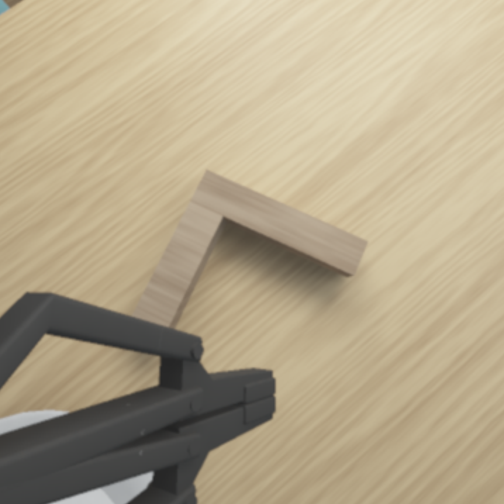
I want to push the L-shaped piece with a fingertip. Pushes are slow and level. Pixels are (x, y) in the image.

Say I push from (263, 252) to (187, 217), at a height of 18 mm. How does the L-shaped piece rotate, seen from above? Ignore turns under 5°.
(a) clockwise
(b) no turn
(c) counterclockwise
b
